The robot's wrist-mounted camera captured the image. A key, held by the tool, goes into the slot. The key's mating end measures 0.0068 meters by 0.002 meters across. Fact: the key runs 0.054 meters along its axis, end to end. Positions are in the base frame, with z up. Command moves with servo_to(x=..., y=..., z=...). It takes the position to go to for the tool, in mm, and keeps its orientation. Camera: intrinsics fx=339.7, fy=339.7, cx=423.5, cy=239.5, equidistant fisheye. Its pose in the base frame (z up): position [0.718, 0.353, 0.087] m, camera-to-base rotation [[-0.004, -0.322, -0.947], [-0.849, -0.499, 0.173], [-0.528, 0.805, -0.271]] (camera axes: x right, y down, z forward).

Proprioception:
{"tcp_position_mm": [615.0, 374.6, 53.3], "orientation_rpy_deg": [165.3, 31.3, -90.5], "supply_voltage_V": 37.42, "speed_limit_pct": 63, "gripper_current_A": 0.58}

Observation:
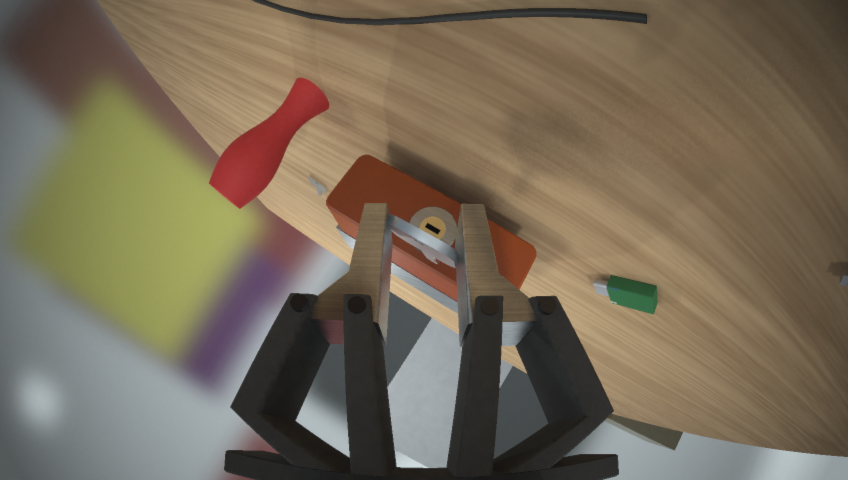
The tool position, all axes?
[615.0, 374.6, 53.3]
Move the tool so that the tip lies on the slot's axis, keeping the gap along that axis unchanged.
servo_to(x=615.0, y=385.0, z=37.8)
